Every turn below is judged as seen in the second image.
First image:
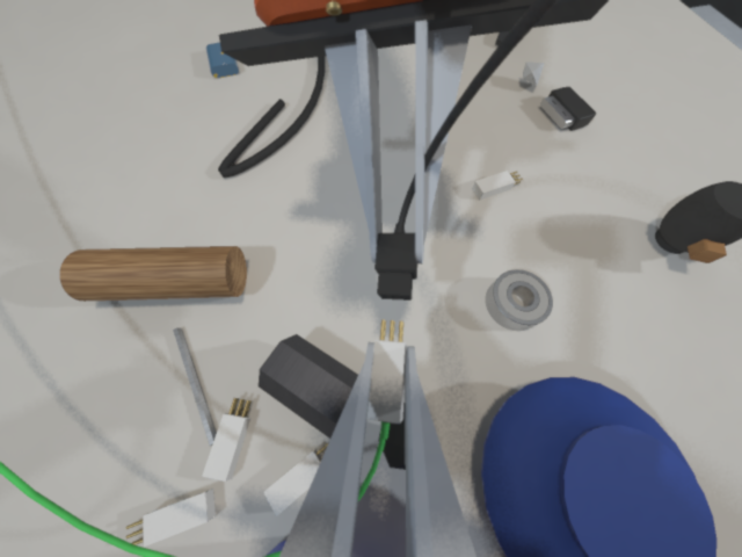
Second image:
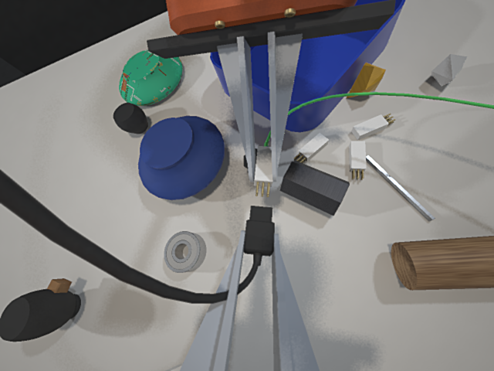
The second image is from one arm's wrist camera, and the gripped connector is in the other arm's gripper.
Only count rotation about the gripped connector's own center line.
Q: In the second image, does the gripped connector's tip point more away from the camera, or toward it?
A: Toward
